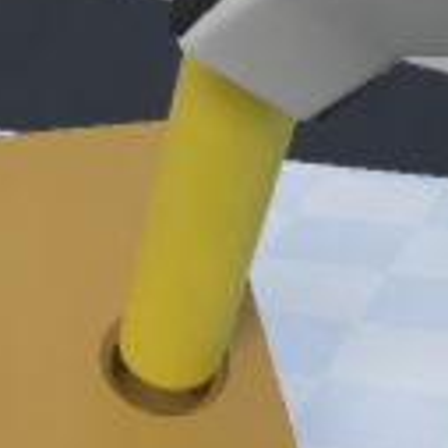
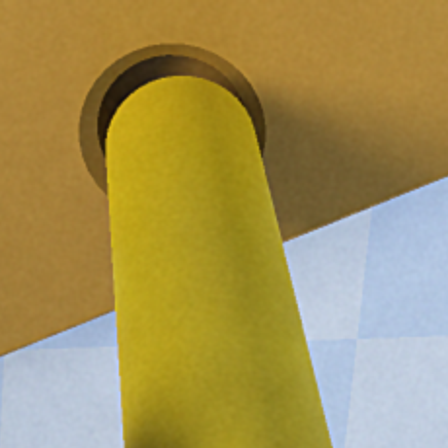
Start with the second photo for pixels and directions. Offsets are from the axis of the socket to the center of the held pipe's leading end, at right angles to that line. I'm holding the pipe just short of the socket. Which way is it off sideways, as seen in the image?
Right.

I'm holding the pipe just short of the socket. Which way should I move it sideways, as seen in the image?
Left.

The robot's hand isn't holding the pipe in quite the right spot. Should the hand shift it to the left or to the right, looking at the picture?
It should shift it to the left.

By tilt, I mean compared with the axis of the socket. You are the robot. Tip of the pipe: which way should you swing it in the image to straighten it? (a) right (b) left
a
